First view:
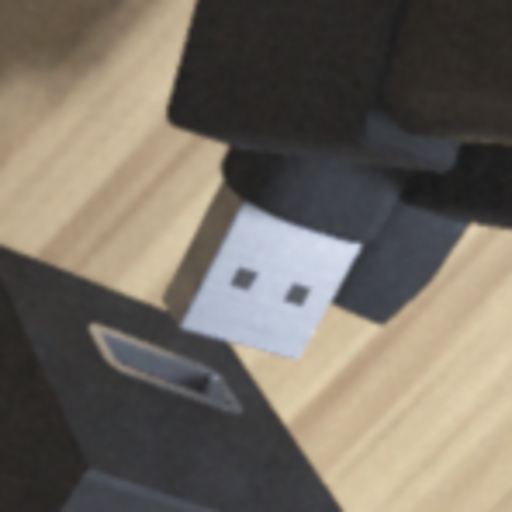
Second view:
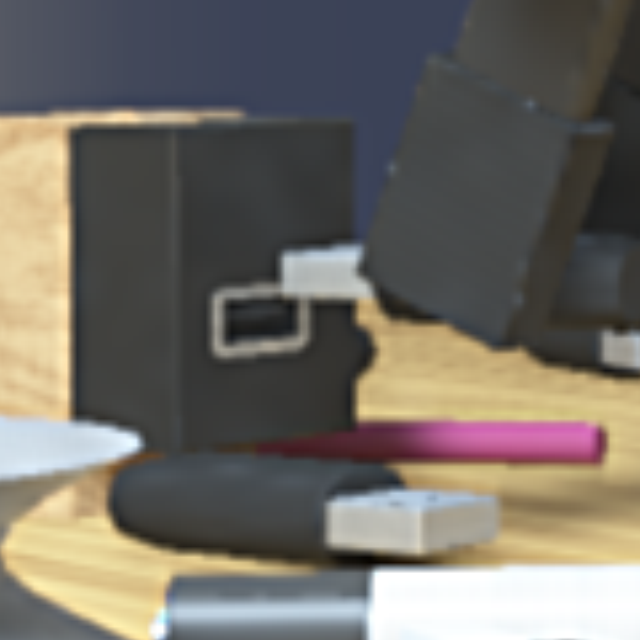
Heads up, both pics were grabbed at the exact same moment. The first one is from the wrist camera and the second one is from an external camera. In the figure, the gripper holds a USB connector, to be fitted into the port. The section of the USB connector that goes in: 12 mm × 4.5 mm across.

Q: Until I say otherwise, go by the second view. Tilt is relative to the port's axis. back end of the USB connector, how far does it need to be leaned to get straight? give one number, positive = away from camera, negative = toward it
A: -6°

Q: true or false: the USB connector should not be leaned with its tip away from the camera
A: false

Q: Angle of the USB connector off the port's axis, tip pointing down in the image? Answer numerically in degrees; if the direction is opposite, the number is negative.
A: 1

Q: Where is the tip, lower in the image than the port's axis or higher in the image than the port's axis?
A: Higher
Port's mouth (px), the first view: [165, 369]
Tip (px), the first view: [229, 331]
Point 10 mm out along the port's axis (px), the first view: [225, 275]
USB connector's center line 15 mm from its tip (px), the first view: [311, 174]
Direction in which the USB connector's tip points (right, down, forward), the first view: [-0.41, 0.88, 0.26]
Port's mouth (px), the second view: [260, 319]
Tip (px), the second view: [315, 271]
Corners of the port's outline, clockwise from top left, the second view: [219, 299], [299, 292], [300, 338], [220, 347]
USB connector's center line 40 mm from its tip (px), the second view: [630, 283]
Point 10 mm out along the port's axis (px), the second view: [330, 323]
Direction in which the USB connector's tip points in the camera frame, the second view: [-0.90, -0.02, 0.43]
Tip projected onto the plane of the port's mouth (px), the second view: [263, 269]
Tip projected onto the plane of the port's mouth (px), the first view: [182, 403]
